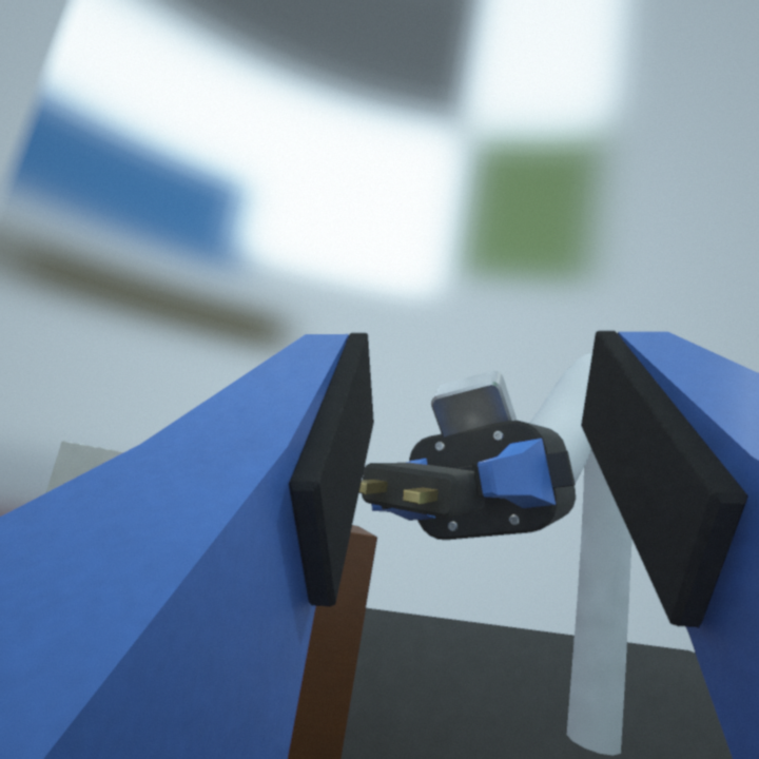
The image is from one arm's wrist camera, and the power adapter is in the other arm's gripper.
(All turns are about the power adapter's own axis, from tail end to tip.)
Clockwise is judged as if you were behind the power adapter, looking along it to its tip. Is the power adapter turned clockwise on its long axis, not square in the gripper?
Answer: no
